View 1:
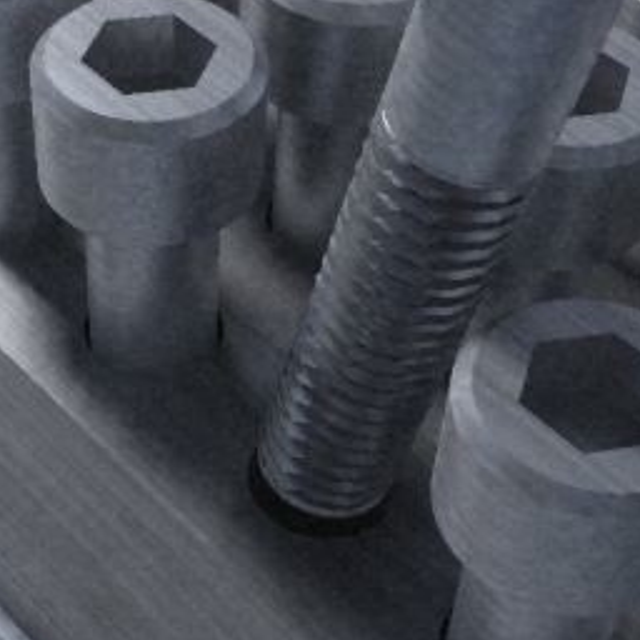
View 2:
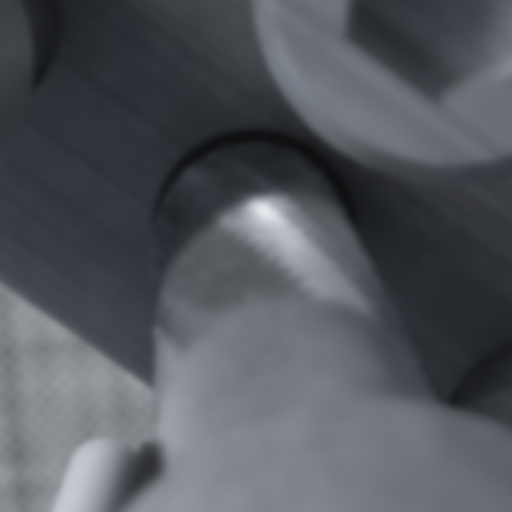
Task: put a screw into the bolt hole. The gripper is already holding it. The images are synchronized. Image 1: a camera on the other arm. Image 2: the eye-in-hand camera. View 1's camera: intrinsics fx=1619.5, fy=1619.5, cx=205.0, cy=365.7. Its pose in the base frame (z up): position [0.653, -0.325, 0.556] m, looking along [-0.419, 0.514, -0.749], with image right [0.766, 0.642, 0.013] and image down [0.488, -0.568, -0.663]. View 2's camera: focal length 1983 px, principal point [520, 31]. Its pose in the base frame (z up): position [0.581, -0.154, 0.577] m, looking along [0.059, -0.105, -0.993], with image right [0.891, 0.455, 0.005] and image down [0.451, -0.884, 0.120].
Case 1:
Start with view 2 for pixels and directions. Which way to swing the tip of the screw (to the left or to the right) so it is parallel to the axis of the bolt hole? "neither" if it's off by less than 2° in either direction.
Right

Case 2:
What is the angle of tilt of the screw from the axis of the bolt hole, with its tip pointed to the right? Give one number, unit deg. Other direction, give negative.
-10

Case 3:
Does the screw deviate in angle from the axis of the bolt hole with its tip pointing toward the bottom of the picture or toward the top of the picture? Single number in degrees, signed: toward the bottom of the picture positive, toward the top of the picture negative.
0
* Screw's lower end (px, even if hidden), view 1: [324, 462]
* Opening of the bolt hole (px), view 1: [322, 476]
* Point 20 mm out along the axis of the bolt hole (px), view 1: [332, 383]
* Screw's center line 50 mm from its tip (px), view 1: [429, 212]
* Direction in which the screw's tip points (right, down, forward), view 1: [-0.19, 0.62, 0.76]
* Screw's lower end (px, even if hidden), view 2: [250, 236]
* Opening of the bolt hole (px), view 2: [255, 229]
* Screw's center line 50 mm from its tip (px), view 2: [283, 374]
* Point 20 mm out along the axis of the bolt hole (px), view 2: [227, 276]
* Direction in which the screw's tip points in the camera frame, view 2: [-0.18, -0.11, 0.98]
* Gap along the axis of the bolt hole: 3.2 mm
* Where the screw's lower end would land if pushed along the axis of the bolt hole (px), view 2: [255, 229]
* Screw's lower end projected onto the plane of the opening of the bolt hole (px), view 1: [322, 476]

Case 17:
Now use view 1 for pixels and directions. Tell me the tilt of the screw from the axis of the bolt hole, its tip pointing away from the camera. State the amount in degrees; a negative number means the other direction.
+1
